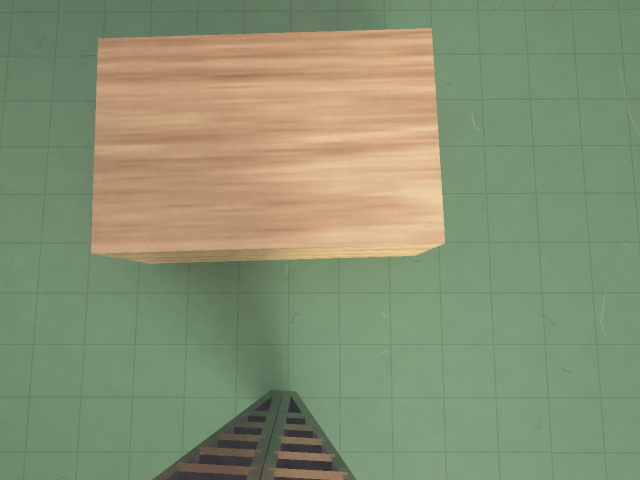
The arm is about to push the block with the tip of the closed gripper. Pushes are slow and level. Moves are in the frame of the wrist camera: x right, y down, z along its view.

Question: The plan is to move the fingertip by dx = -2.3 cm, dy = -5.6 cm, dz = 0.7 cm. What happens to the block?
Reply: It slides, and turns clockwise by about 20° (seen from above).
